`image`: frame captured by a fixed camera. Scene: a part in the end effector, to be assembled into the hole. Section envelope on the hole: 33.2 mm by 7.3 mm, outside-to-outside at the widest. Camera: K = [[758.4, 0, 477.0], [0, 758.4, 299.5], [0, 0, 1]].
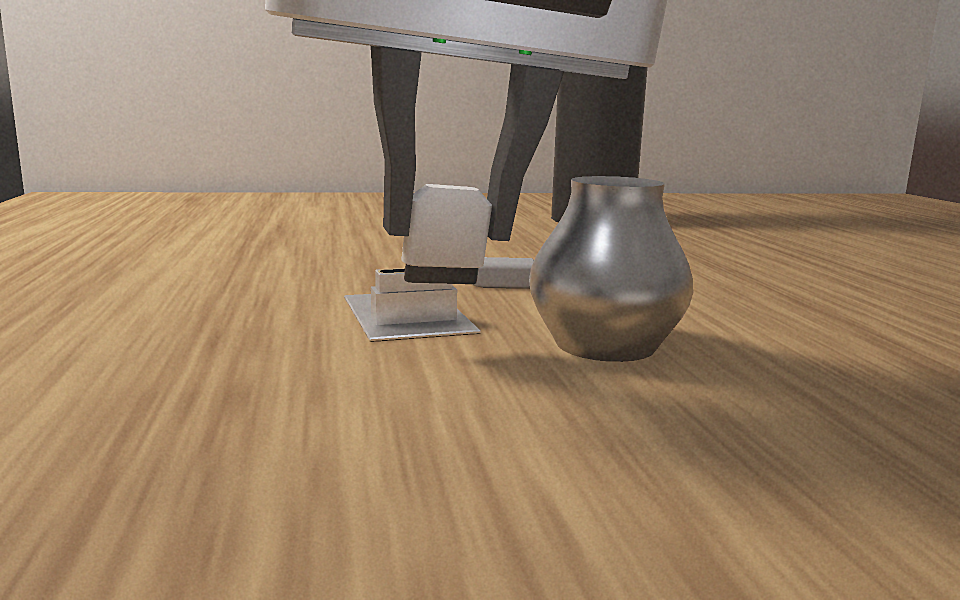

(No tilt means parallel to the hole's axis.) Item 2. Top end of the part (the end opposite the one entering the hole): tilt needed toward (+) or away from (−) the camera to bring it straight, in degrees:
-4°
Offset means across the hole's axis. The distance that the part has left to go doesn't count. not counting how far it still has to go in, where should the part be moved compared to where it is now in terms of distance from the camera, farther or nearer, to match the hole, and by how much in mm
farther, 39.2 mm
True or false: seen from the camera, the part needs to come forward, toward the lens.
False
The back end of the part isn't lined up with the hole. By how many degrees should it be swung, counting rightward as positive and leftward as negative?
-6°
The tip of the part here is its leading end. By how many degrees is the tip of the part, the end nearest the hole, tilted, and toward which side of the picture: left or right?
6° to the left
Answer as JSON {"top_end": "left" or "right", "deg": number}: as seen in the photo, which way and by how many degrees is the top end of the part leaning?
{"top_end": "right", "deg": 6}
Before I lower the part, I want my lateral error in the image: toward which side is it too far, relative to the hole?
The right.
